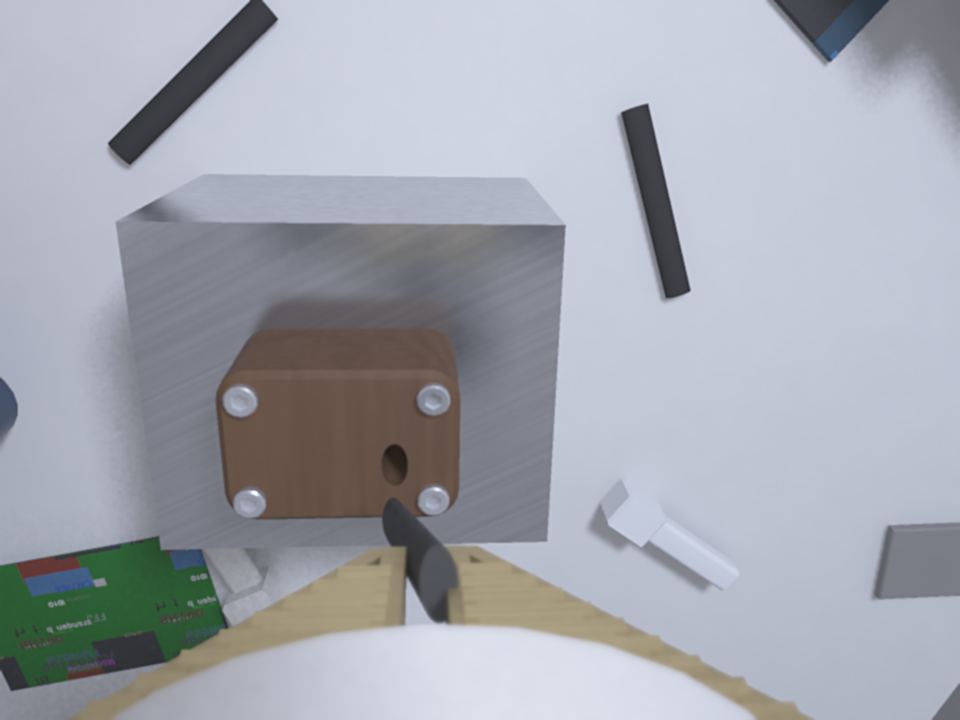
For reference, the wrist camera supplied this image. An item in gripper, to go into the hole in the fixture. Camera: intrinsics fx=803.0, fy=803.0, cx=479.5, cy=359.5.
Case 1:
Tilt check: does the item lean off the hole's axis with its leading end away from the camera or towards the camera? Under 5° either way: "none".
Away

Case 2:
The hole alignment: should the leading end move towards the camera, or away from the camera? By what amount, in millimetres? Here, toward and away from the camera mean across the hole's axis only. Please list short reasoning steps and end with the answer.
Leading end at [393, 520], hole at [394, 465]
Gap along the axis ≈ 19.2 mm
Pushed straight in, it lands at [397, 470]
Its miss has a component of 5.5 px away from the camera
Scale that way ≈ 4.3 px/mm
Offset = 5.5 / 4.3 = 1.3 mm
=> Towards, 1.3 mm

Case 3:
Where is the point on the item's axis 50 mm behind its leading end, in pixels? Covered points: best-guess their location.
[426, 567]

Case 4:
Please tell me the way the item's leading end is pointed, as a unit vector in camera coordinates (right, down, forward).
[-0.19, 0.08, 0.98]

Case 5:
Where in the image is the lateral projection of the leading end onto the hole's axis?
[391, 514]

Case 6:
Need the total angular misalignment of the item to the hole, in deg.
26°
